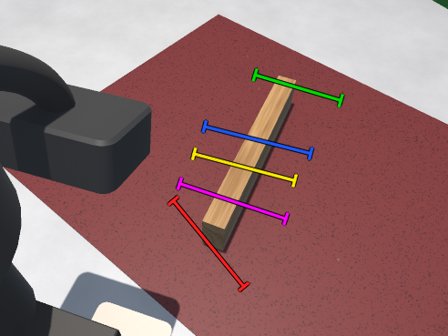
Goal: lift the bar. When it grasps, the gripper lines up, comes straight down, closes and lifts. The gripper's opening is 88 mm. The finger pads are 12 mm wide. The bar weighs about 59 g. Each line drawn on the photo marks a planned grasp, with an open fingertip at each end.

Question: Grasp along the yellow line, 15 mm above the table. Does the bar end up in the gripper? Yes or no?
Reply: Yes
